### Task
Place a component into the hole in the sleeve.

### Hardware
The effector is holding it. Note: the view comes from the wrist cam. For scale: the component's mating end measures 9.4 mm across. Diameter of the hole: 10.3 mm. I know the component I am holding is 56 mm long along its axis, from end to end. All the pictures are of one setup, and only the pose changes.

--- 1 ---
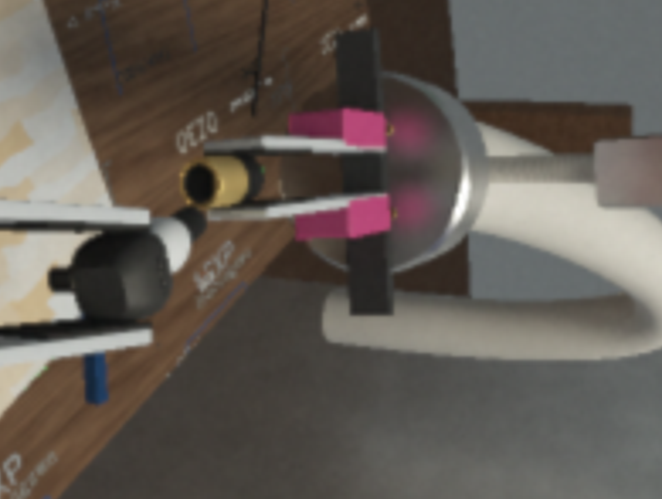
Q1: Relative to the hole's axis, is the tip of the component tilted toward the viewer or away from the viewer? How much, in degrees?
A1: Away, 12 degrees
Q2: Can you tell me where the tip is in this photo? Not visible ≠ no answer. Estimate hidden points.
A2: (191, 221)
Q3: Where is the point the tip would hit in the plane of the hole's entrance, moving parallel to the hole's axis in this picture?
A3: (194, 221)

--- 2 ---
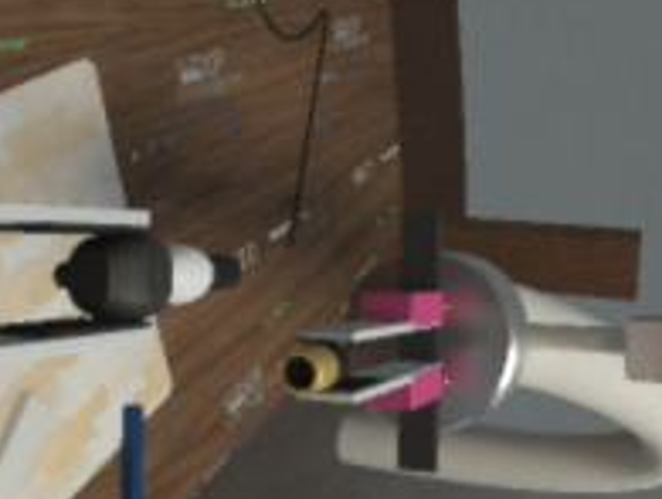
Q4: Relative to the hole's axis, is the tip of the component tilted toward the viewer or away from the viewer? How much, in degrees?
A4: 0 degrees
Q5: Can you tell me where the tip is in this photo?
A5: (227, 271)
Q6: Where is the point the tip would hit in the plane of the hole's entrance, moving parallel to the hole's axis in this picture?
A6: (285, 269)

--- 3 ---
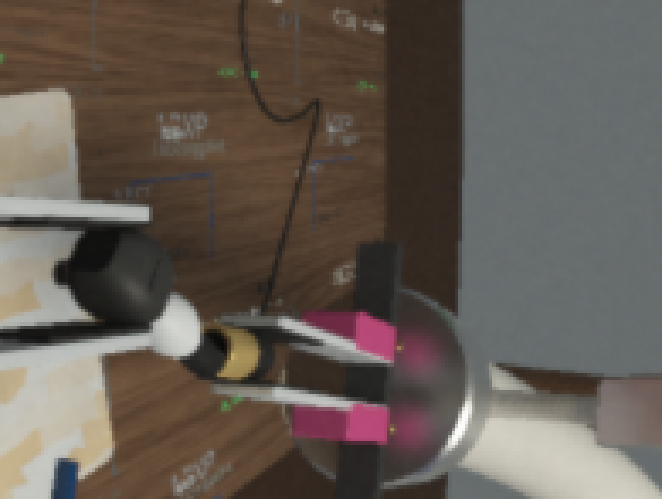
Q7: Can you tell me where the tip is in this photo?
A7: (209, 365)
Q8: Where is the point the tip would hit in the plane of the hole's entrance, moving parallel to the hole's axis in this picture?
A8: (215, 366)

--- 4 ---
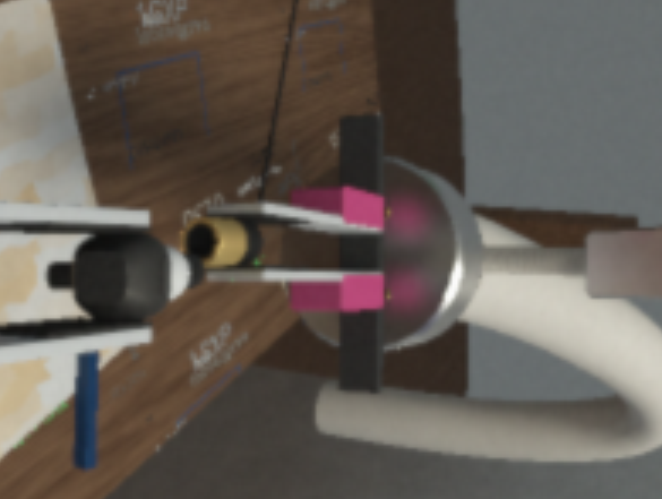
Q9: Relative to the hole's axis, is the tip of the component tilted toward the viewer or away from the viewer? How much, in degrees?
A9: Away, 15 degrees
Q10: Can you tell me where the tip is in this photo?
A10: (189, 271)
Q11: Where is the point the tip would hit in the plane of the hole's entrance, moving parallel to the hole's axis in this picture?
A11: (205, 270)

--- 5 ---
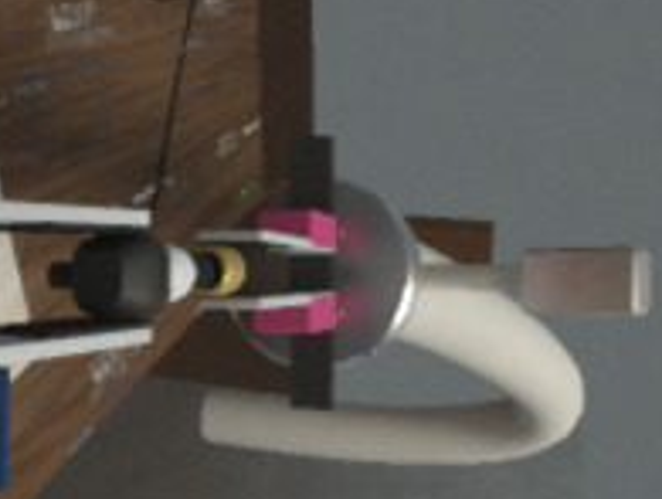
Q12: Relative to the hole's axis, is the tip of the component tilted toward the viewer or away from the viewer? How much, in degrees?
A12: 0 degrees
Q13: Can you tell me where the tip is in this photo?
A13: (199, 270)
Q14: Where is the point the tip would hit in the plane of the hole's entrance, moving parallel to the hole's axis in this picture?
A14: (205, 270)
